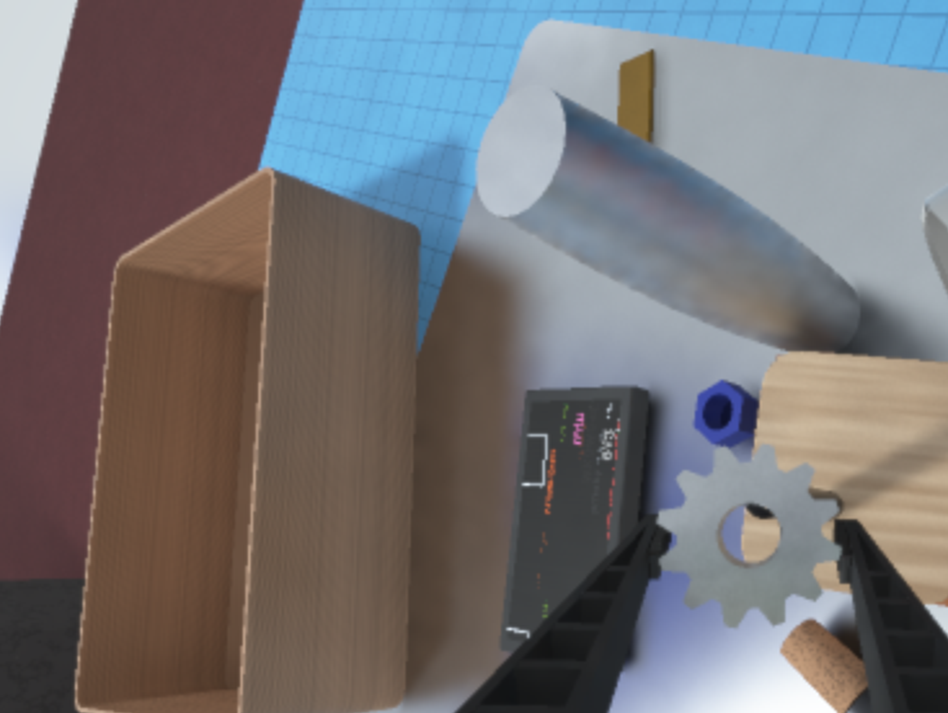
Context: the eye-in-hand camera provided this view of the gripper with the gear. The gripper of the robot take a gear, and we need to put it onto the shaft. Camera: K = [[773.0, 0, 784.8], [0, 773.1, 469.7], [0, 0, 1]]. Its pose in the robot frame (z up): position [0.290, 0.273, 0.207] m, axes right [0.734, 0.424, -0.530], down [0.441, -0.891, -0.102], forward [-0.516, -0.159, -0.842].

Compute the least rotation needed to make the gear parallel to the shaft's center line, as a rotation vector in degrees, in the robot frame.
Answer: [7, -15, 0]
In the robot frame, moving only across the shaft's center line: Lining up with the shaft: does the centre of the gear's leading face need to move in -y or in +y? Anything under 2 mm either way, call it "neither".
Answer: +y
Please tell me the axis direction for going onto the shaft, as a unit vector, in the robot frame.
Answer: [-0.27, -0.10, -0.96]
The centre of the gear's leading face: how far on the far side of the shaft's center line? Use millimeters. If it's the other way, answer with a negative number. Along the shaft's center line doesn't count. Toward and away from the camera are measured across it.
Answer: 0.2
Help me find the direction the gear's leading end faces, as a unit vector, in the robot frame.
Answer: [-0.51, -0.22, -0.83]
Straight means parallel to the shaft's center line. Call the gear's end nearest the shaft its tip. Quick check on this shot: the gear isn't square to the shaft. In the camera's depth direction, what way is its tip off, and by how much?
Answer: Away from the camera, 17°
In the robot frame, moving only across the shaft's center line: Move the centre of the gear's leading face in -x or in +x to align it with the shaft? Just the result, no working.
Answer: -x
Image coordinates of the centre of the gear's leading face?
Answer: (751,533)
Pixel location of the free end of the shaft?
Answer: (763,498)
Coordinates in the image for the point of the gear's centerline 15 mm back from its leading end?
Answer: (749,535)
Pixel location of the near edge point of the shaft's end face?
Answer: (784,498)
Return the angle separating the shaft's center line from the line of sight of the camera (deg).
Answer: 17°
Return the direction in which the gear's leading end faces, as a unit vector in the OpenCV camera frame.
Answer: [-0.02, 0.06, 1.00]
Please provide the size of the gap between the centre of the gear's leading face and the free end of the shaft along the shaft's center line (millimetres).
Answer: 6.6 mm
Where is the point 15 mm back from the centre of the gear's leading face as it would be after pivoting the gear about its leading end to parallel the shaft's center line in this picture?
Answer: (725,533)
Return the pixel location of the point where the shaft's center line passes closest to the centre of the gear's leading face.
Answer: (754,496)
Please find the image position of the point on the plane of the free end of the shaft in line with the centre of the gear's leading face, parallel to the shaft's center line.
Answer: (761,533)
